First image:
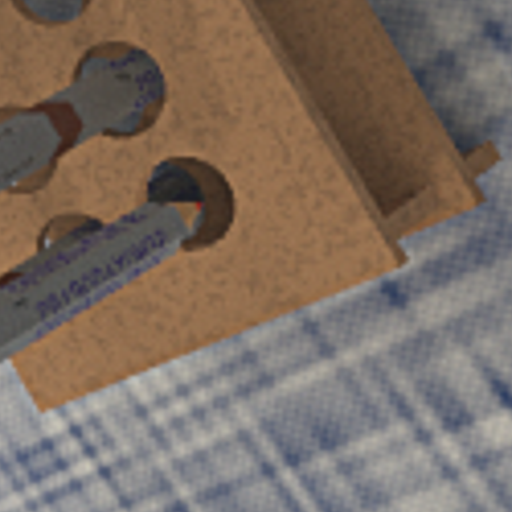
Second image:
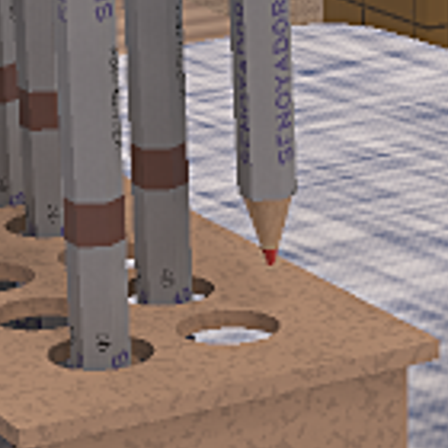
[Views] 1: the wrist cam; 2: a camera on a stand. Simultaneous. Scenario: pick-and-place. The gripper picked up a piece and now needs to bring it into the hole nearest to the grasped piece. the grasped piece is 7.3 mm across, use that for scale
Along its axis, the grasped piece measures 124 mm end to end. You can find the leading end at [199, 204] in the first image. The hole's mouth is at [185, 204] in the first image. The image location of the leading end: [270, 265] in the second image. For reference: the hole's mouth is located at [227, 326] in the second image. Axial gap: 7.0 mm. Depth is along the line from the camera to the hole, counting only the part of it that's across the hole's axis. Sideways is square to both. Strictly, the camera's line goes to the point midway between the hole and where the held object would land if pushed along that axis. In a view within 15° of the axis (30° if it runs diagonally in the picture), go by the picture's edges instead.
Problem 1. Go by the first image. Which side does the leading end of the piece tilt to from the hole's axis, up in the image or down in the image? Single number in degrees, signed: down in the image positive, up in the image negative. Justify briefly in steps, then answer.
Leading end at [199, 204]
30 mm back along its center line: [64, 286]
If it were straight, that would be at [68, 291]
The difference has a component of 6.3 px up in the image
At about 8.57 px/mm, that's 6.3 / 8.57 = 0.7 mm
Its back end leans asin(0.7 / 30) = 1° that way, so its leading end points down in the image
=> 1
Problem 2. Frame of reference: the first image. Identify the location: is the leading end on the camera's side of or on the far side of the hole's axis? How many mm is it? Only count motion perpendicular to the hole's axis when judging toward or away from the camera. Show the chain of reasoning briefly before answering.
The first image: leading end at [199, 204], hole at [185, 204]
The second image: leading end at [270, 265], hole at [227, 326]
Let g be the gap along the axis, d the offset away from the first image's camera, and s the offset downward in the first image
s ≈ 1.1 mm
In the first image it looks -1.2 mm out along the axis: 0.55 g + 0.84 d = -1.2
In the second image it looks 7.4 mm out along the axis: 0.95 g - 0.18 d - 0.27 s = 7.4
Solving: g = 7.0 mm, d = -6.0 mm
=> Camera's side, 6.0 mm
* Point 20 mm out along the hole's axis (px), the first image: [103, 258]
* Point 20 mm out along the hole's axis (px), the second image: [222, 170]
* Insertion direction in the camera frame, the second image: [0.02, 0.95, 0.31]
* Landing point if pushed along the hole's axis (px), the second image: [272, 318]
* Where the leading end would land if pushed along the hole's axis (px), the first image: [227, 186]
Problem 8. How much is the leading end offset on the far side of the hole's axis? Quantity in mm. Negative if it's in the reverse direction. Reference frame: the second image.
2.6
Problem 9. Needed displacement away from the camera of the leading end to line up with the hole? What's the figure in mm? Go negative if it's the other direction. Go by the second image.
-2.6
